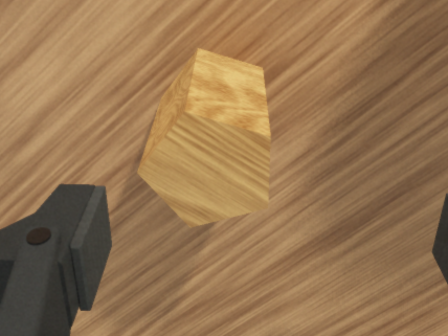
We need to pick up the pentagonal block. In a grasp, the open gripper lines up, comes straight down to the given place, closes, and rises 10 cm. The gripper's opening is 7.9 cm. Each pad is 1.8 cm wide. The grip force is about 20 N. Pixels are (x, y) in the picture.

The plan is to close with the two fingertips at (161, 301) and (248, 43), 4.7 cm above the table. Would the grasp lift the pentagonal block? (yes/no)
no
